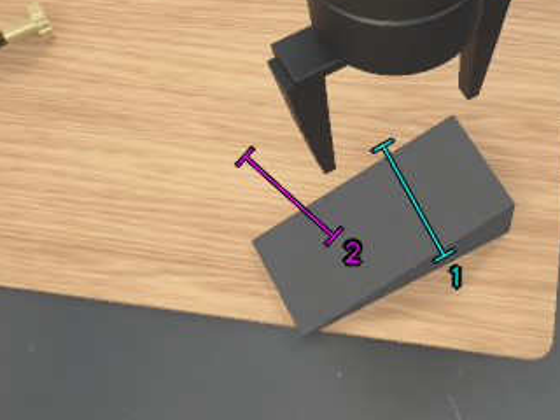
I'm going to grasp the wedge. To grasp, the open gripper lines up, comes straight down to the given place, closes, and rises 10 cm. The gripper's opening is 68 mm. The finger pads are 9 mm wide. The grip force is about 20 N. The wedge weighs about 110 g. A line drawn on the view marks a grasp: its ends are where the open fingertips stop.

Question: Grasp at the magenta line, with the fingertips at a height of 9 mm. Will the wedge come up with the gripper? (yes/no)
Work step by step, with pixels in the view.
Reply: Open fingertips: (245, 156) and (333, 236)
Way in: a finger hits the wedge at (343, 233).
Answer: no
